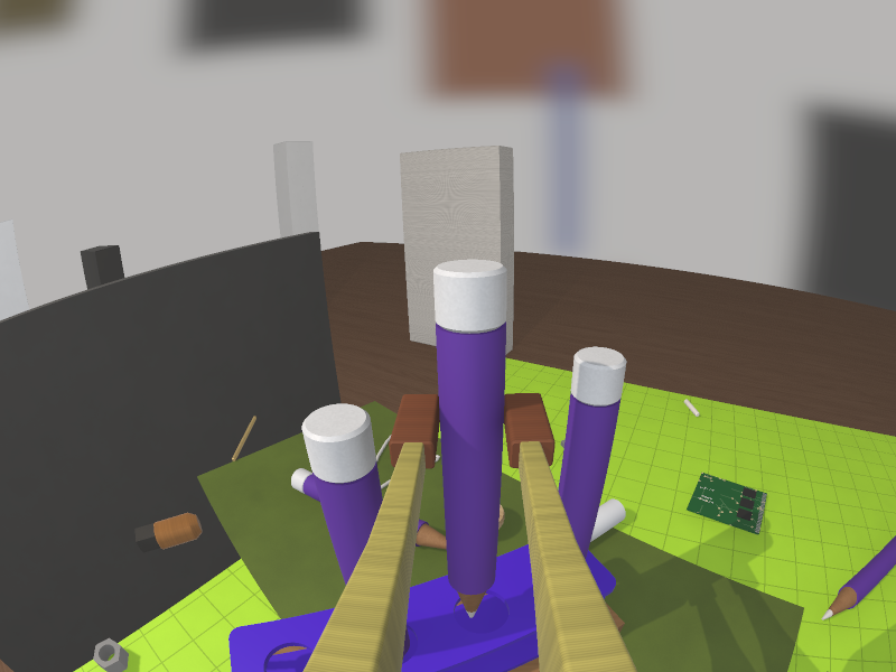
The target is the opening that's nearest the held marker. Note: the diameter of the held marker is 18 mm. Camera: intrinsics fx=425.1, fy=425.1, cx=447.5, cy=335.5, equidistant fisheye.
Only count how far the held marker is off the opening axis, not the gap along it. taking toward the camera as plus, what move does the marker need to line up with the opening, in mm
-5.5 mm
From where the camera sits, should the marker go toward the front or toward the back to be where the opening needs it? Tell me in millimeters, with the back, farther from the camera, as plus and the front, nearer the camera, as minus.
+5.5 mm
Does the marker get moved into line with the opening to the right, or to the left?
right
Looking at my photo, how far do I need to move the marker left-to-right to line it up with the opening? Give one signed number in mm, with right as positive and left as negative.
+4.3 mm
